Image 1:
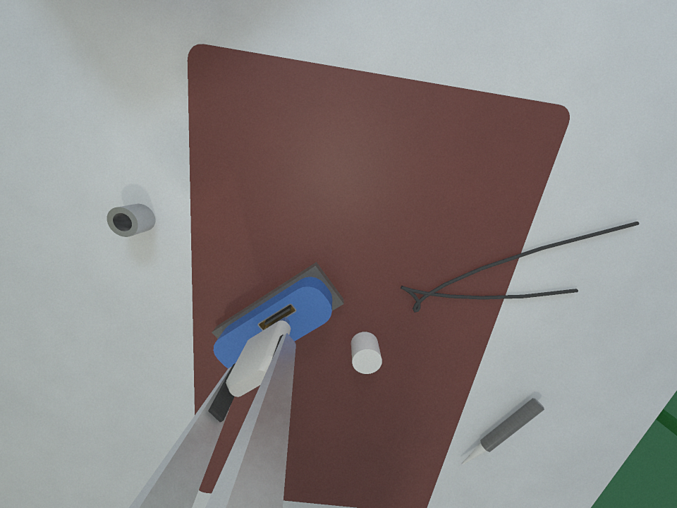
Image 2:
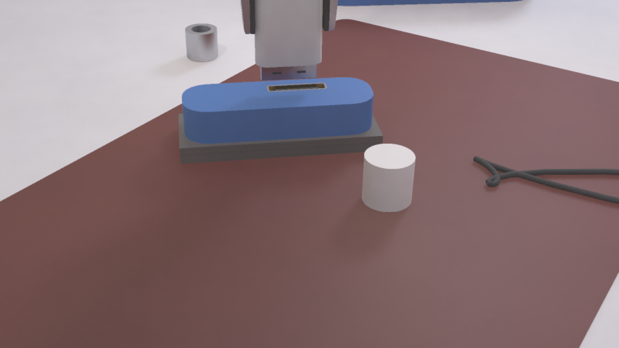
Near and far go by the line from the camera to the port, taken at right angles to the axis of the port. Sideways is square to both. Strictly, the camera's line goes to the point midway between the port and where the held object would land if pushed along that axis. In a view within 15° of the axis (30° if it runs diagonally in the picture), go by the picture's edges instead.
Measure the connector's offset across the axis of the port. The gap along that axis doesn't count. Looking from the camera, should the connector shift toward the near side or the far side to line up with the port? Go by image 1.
Near side
